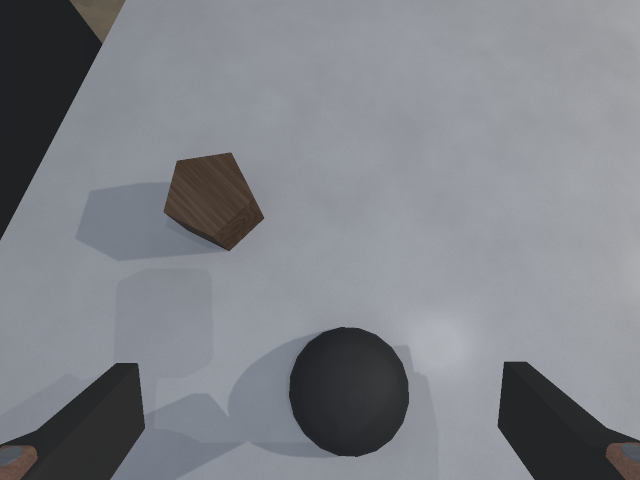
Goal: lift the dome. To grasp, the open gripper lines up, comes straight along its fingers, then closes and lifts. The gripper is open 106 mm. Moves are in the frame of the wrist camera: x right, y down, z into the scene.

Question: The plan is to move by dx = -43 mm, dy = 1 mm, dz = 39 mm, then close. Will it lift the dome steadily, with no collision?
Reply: No

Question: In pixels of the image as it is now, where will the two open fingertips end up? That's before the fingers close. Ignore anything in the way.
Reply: [83, 357] and [346, 356]

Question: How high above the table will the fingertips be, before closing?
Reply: 19 mm
